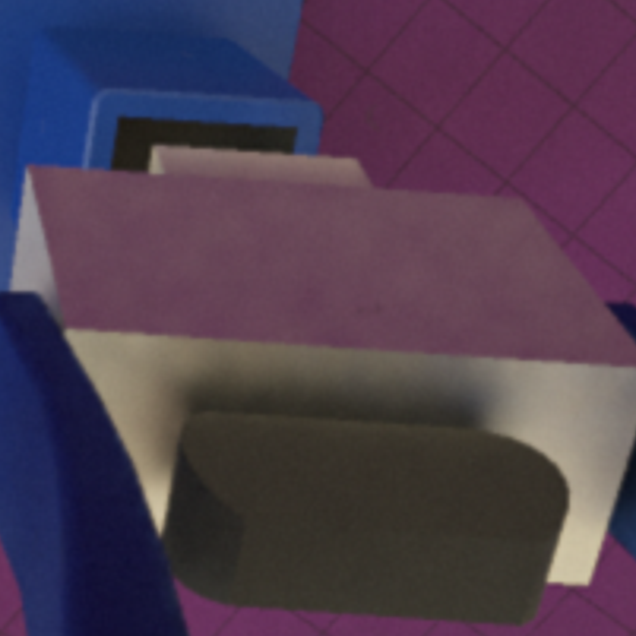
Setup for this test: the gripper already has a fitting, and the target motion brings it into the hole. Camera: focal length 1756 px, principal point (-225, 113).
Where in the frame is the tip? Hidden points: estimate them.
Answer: (235, 236)
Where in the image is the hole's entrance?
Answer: (193, 209)
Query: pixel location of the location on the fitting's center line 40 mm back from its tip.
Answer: (357, 511)
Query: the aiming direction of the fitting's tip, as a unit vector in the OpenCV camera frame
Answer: [0.03, -0.41, 0.91]
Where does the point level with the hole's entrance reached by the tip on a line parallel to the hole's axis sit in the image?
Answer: (185, 184)
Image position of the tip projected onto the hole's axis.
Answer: (244, 263)
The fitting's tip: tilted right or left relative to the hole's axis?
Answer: Right
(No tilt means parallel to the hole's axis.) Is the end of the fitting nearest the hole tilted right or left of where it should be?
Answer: right
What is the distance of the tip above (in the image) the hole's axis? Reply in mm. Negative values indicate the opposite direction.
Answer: 2.6
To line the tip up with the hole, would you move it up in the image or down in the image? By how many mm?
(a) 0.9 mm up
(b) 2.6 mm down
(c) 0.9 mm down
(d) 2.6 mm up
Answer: b
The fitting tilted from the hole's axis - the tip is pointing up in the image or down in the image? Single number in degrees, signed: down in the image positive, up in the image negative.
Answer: -7
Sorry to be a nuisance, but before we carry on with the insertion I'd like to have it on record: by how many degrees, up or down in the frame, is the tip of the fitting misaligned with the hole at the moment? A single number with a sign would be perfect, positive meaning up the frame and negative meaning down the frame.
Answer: +7°
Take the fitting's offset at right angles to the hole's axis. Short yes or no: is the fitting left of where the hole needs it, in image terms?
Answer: Yes
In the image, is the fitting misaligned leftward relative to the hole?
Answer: Yes
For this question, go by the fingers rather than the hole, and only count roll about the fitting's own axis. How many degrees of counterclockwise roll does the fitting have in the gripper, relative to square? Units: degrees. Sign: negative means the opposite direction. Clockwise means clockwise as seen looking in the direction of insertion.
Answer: 0
